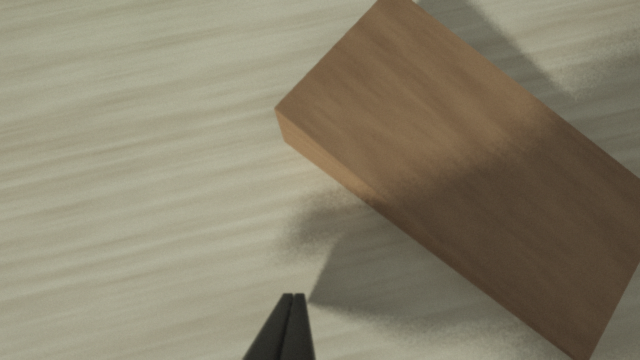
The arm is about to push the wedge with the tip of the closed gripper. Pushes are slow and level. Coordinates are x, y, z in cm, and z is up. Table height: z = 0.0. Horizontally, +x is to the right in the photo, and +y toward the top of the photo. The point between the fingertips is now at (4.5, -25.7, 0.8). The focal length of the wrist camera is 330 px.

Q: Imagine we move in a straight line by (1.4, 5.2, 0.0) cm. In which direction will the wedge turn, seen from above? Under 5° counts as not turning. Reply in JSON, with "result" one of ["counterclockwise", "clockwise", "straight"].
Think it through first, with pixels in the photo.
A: The push goes from (294, 307) to (340, 138).
In the photo, it goes mostly up.
The center of mass is at (434, 138).
The push's line passes left of the center of mass.
Pushing up, left of the center of mass, turns it clockwise.
Answer: {"result": "clockwise"}
